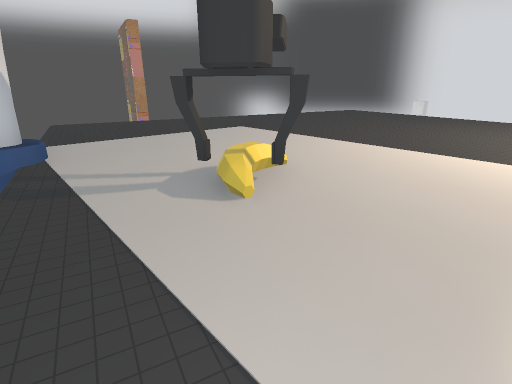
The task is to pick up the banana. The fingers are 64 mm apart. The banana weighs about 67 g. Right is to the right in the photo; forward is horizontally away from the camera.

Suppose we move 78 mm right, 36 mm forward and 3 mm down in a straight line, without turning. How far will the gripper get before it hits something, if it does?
About 22 mm
